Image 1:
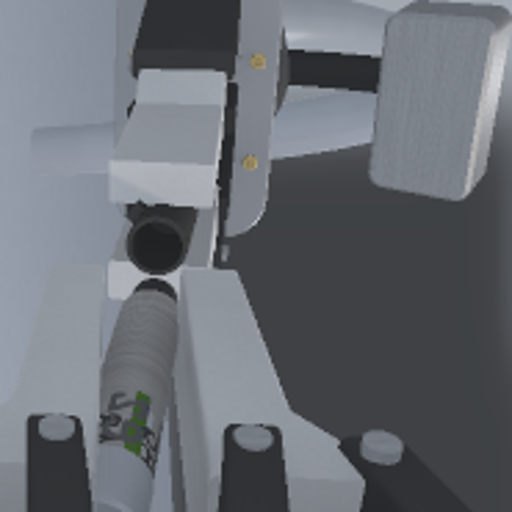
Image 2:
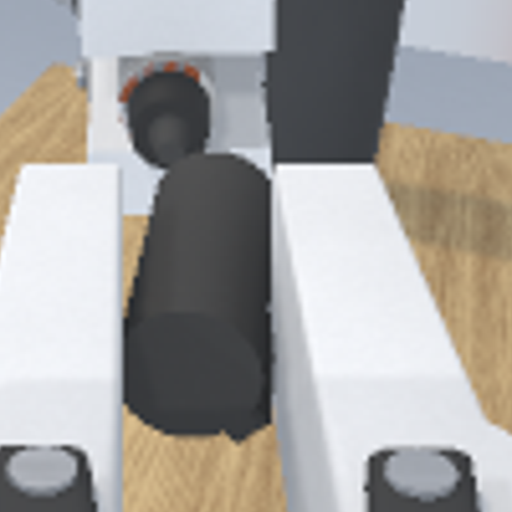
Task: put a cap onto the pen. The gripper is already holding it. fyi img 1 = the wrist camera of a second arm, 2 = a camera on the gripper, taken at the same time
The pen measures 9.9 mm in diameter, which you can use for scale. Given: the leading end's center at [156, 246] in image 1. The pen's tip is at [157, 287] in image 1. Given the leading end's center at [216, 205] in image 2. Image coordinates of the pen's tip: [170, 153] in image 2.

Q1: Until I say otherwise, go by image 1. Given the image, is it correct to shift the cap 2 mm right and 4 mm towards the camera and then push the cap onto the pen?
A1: No. That move goes the wrong way. Tilt the cap's tail end 7° towards the camera, pivoting on its leading end. Shift the cap 2 mm right and 4 mm away from the camera. Then slide it straight on.
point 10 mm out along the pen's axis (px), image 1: [162, 266]
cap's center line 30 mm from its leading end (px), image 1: [170, 211]
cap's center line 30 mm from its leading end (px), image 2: [190, 357]
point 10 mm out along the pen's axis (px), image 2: [173, 193]
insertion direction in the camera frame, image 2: [0.06, -0.43, 0.90]
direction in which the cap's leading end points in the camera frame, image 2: [0.19, -0.42, 0.89]
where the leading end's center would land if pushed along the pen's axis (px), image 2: [211, 164]
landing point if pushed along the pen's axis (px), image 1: [151, 266]

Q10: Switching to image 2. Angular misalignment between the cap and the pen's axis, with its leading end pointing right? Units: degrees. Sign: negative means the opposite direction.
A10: 7

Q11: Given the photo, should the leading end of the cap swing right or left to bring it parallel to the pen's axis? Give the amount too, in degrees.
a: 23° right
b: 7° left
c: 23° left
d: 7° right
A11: b
